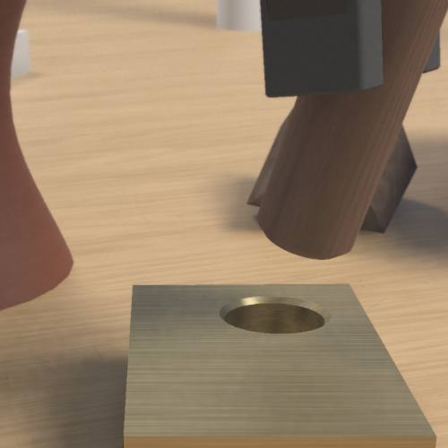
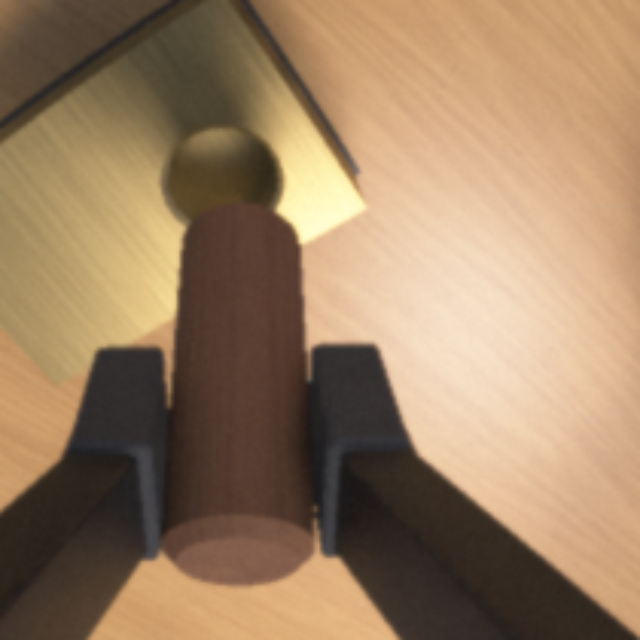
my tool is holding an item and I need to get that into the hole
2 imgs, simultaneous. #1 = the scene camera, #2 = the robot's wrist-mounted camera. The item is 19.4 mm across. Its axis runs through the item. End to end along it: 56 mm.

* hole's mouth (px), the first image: (274, 314)
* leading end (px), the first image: (301, 239)
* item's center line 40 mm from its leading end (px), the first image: (375, 39)
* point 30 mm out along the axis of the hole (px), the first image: (281, 165)
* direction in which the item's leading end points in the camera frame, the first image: [-0.22, 0.82, 0.53]
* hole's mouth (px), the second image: (222, 183)
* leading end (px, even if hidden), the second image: (241, 238)
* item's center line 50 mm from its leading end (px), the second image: (238, 518)
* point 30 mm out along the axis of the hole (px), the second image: (219, 263)
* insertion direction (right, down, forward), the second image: [-0.01, -0.58, 0.81]
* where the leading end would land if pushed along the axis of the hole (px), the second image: (240, 201)
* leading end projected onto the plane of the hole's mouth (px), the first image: (297, 312)
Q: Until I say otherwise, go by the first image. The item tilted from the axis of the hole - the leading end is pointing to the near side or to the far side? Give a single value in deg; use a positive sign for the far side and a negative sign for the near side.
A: 9
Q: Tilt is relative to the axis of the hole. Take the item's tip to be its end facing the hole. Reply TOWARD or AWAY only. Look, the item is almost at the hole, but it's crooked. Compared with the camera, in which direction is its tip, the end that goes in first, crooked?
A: AWAY
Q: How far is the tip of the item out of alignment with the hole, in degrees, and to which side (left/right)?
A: 16 degrees, left
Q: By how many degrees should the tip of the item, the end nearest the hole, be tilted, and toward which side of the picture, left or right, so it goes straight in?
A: 16° to the right
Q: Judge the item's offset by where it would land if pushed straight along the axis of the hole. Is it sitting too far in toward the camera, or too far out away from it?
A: Too far out away from it
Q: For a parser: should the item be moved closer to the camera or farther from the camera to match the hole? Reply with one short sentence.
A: It should be moved closer to the camera.
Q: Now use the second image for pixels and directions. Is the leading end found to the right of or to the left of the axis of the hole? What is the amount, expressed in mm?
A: right, 3 mm
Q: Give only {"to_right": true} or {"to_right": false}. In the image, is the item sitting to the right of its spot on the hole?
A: {"to_right": true}
